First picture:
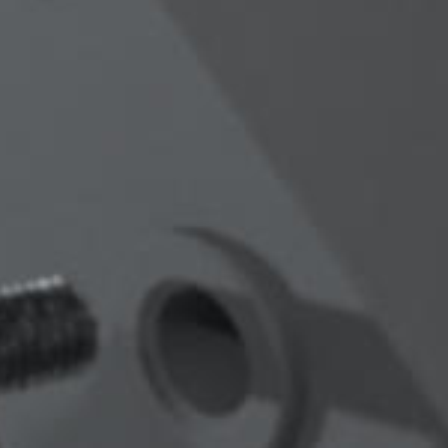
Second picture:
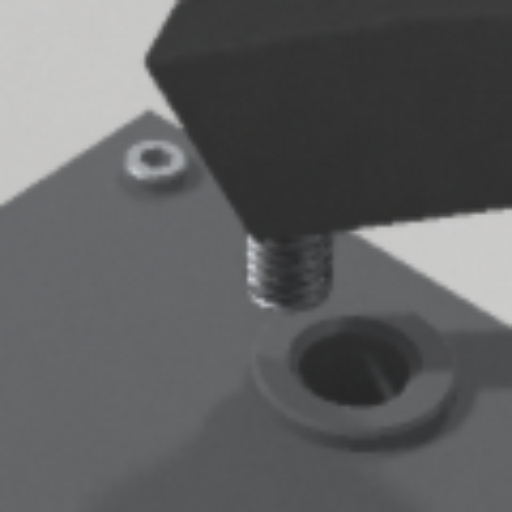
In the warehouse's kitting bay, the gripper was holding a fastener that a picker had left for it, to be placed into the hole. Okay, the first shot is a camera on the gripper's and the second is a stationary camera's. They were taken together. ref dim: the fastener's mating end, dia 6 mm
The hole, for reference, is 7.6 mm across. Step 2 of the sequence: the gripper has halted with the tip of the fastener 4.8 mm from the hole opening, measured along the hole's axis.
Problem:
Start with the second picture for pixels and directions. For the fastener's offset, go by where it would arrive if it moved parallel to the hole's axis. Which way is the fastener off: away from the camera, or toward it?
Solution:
away

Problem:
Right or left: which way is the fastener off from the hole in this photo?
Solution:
It's off to the left.

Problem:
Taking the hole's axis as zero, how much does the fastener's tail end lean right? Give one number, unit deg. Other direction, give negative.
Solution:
-2

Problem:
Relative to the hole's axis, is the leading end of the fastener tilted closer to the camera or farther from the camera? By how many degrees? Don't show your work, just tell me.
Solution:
closer, 6 degrees

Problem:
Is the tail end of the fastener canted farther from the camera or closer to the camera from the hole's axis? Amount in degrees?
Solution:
farther, 6 degrees
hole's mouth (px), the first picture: [192, 357]
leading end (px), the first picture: [69, 327]
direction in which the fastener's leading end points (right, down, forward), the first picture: [0.86, -0.10, 0.50]
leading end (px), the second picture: [287, 289]
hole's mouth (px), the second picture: [355, 361]
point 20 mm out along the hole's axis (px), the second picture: [381, 130]
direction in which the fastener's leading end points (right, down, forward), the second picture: [-0.07, 0.80, 0.60]
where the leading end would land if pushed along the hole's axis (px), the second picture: [282, 342]
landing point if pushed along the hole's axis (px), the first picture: [132, 305]
